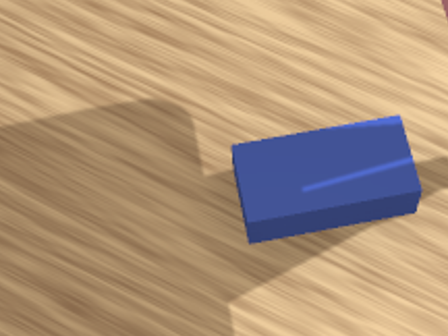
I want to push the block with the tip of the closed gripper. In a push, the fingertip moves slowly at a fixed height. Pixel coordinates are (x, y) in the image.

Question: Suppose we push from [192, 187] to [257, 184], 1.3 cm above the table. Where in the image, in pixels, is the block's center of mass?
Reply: [324, 179]

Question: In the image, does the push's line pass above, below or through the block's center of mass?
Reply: Through it

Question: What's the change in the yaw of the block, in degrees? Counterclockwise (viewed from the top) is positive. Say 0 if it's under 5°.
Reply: 0
